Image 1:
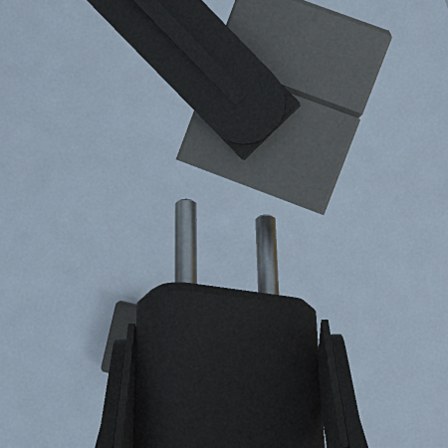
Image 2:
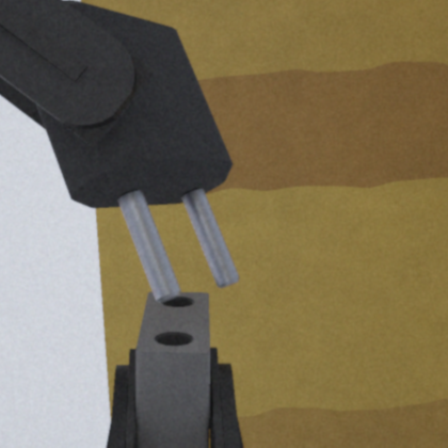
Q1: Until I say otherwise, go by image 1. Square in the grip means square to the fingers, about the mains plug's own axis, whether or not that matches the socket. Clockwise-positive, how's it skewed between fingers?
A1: +30°

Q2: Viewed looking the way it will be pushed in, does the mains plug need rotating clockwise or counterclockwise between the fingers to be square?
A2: counterclockwise

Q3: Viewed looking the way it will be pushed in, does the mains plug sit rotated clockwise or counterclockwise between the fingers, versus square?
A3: clockwise

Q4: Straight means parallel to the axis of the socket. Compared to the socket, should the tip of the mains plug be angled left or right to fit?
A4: Right.

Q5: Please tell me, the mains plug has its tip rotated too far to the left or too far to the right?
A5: Too far to the left.

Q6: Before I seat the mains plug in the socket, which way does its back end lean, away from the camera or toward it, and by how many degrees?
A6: Toward the camera, by 25 degrees.

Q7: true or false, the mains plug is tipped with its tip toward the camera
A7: false

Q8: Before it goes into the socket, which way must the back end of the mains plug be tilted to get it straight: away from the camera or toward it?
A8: The back end must be tilted 25° away from the camera.

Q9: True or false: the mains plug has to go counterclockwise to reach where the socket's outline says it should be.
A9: True.

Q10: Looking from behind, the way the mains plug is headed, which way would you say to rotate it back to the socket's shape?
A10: Counterclockwise.

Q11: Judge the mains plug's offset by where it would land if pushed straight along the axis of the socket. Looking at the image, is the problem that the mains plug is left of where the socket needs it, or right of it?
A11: It's left of it.

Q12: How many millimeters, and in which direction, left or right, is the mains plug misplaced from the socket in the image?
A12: 2.9 mm, left

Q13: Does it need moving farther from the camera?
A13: No.

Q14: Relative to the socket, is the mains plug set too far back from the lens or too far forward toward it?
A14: Too far back from the lens, 4.6 mm.
